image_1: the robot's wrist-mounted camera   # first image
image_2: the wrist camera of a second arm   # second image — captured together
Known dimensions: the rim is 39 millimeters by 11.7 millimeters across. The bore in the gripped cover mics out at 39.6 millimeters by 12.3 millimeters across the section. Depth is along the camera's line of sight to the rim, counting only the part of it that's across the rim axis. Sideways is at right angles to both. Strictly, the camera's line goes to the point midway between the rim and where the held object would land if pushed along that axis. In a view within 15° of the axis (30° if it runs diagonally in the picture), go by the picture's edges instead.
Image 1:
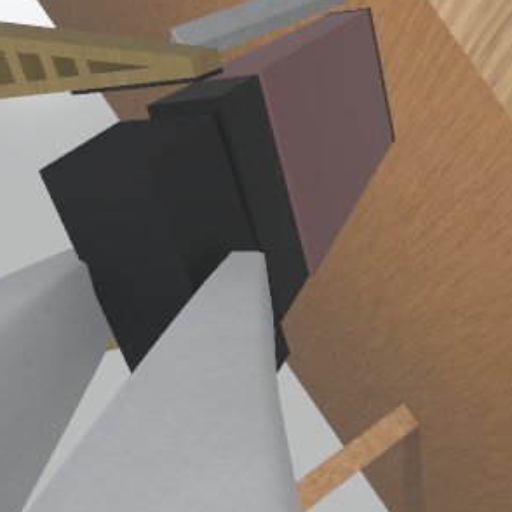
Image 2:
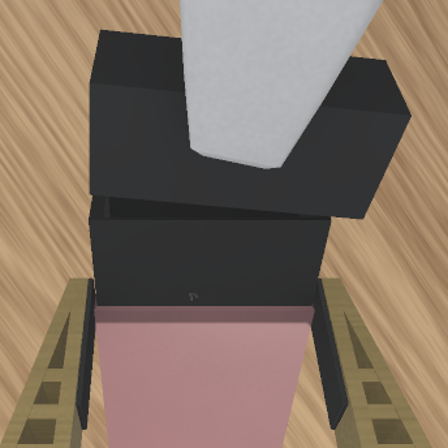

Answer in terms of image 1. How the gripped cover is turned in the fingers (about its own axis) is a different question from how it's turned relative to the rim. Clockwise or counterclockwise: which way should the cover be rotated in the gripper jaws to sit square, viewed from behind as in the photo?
Clockwise

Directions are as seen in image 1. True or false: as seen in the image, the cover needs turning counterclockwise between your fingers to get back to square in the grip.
False

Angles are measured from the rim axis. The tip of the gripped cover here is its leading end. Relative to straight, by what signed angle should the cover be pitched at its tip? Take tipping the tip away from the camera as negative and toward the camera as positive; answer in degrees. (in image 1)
-9°

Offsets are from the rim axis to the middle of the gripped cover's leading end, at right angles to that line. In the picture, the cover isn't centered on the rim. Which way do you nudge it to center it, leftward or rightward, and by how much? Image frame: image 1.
Leftward, 2.0 mm

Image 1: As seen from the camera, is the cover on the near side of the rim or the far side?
far

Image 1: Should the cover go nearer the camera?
Yes
